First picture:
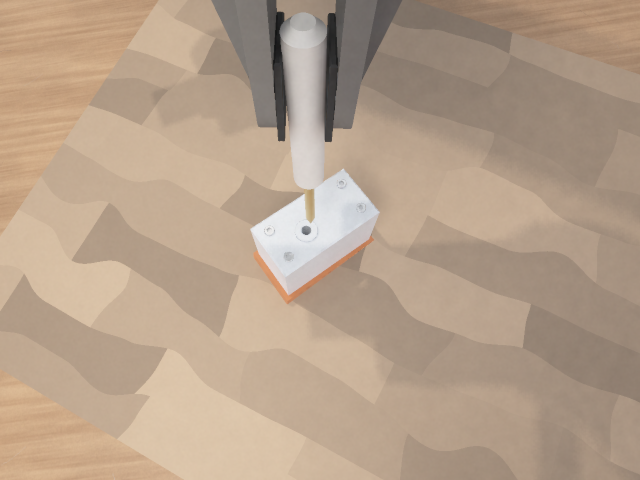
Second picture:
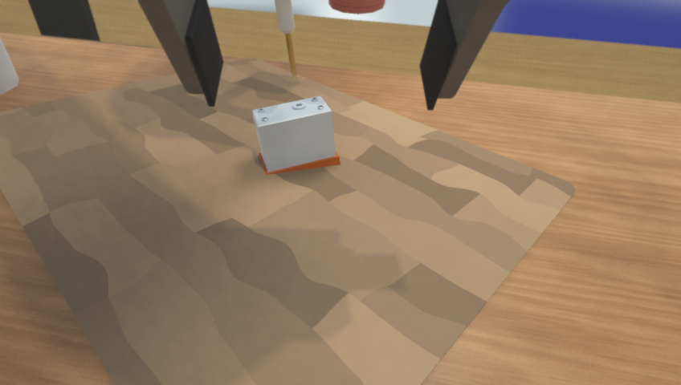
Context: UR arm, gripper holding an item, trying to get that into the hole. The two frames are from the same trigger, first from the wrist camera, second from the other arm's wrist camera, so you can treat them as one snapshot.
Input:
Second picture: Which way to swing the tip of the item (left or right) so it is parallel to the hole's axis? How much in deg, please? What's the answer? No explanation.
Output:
Left, 1°
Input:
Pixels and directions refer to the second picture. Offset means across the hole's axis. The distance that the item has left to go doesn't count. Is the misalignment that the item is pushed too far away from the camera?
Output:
Yes
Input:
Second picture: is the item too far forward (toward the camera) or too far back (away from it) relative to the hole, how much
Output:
too far back, 3.2 mm
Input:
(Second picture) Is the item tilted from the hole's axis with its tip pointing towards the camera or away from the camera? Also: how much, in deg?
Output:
Away, 5°
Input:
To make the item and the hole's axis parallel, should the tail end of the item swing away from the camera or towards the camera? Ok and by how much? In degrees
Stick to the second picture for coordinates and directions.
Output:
Away, 5°
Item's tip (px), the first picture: (310, 222)
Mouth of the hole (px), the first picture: (306, 229)
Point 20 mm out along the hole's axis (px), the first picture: (306, 209)
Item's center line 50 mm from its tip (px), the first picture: (307, 134)
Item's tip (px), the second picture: (295, 80)
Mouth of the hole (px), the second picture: (298, 104)
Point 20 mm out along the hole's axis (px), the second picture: (294, 73)
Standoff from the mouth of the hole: 14.7 mm
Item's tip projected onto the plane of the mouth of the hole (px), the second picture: (298, 102)
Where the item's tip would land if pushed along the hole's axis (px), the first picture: (310, 236)
